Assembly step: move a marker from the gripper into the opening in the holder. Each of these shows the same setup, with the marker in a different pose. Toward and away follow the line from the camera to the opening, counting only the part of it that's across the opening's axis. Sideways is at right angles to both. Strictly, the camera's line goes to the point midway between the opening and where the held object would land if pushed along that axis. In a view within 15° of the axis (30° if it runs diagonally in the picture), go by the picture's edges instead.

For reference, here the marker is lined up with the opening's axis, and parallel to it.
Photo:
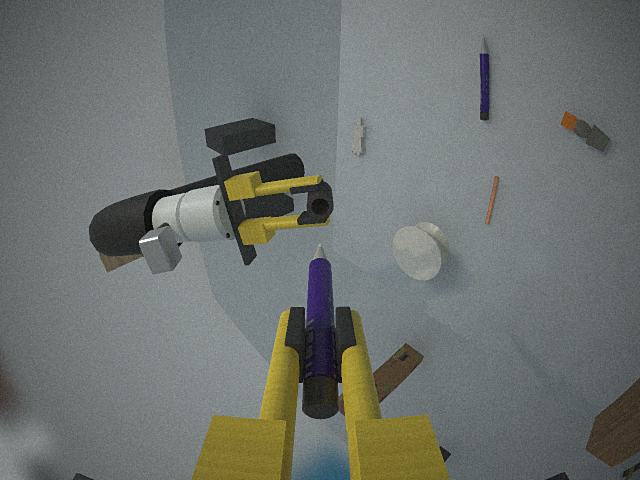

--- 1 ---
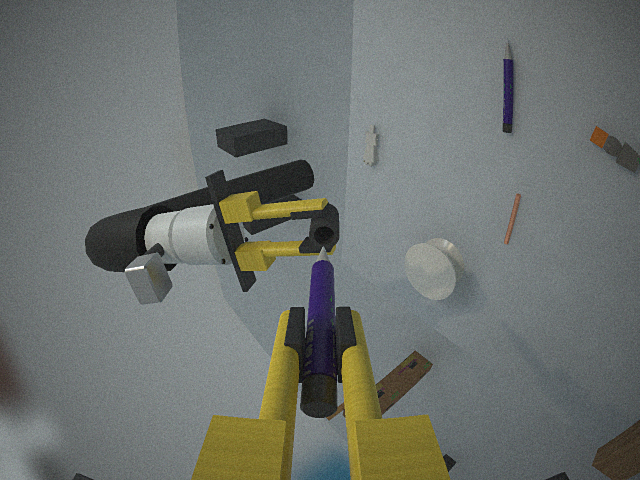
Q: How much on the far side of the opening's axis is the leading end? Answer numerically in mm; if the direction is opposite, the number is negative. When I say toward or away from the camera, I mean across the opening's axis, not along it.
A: -5.8
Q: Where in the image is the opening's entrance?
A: (324, 235)
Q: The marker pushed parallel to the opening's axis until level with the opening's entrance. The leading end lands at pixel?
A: (324, 228)

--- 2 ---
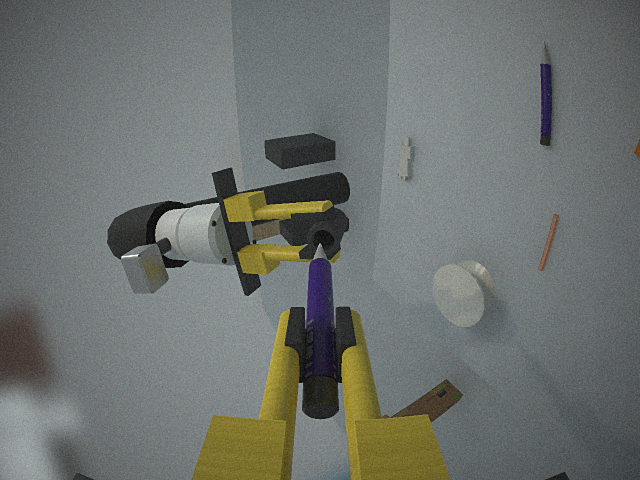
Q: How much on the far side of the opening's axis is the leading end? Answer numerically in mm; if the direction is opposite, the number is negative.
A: -1.6
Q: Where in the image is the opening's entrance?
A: (323, 240)
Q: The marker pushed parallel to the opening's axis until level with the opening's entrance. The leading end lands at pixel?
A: (323, 238)

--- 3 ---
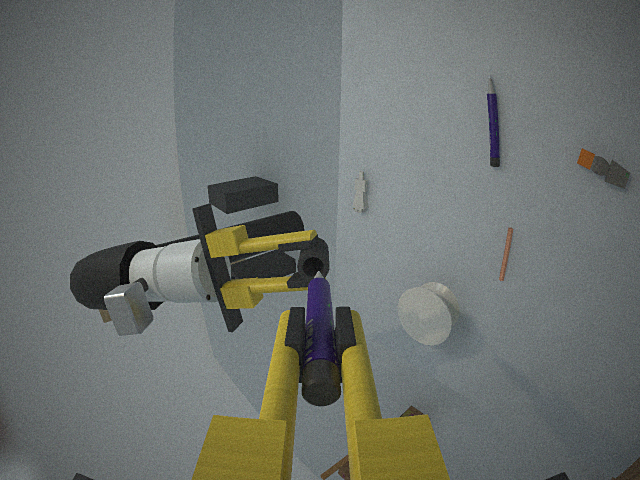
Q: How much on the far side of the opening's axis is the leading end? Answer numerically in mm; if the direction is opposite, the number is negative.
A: -1.5
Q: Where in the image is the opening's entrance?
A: (313, 267)
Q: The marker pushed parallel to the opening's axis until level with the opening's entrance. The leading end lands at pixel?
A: (319, 265)

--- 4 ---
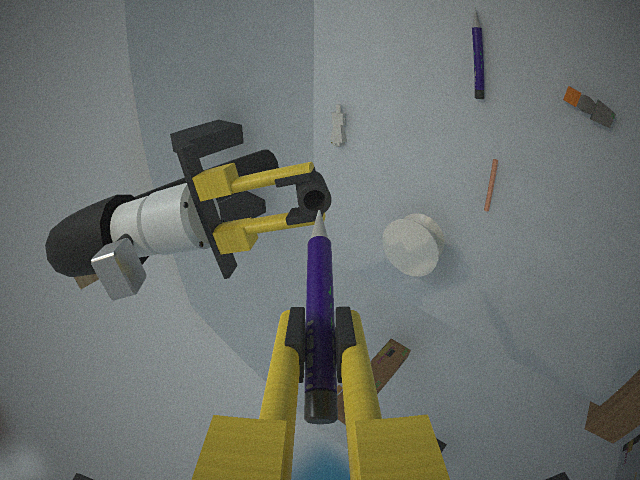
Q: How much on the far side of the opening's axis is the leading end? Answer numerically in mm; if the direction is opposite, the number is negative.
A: -1.4
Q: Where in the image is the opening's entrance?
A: (314, 200)
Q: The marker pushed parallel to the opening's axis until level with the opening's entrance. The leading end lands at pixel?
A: (315, 198)

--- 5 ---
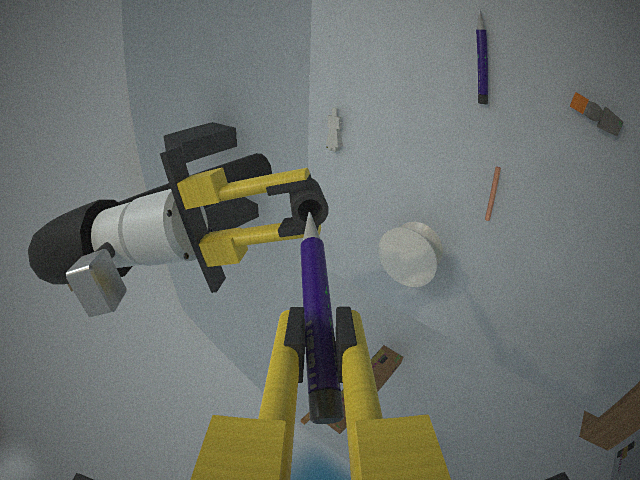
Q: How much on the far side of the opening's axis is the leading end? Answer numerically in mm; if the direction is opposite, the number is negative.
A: +0.7
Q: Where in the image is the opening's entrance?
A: (310, 211)
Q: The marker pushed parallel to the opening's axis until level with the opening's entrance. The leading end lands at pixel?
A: (309, 212)
